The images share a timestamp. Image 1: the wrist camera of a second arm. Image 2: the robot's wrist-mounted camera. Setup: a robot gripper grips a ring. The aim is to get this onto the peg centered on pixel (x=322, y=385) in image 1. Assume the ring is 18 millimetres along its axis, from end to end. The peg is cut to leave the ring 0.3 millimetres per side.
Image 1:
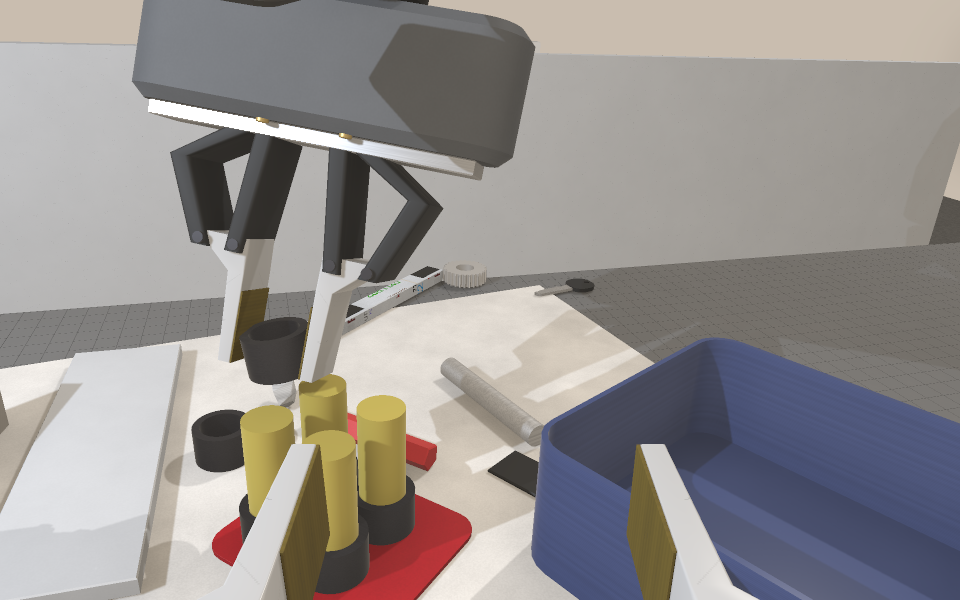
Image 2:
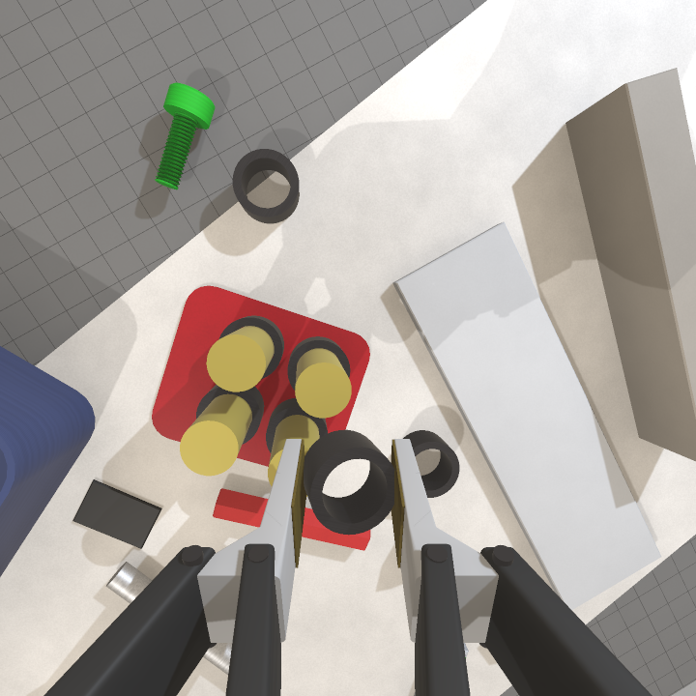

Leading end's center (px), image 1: (283, 369)
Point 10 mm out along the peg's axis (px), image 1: (321, 364)
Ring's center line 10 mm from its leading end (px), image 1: (278, 347)
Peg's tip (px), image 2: (295, 472)
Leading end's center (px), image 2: (341, 468)
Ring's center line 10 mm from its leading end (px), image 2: (348, 480)
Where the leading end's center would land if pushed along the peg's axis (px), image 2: (339, 461)
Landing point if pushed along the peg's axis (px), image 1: (284, 384)
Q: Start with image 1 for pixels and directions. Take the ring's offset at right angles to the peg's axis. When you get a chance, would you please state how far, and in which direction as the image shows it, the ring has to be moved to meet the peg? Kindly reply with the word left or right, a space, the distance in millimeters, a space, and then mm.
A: right 15.7 mm
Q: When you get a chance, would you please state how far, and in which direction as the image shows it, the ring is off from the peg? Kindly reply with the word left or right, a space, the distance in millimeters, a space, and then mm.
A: left 15.7 mm
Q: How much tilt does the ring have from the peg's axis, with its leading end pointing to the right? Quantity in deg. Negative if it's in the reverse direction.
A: 7.6
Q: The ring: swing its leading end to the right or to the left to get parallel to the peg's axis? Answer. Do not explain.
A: Left
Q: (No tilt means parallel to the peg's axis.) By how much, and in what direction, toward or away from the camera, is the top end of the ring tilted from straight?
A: 4.2° away from the camera
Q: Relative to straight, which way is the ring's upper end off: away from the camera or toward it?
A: Its upper end is off away from the camera.
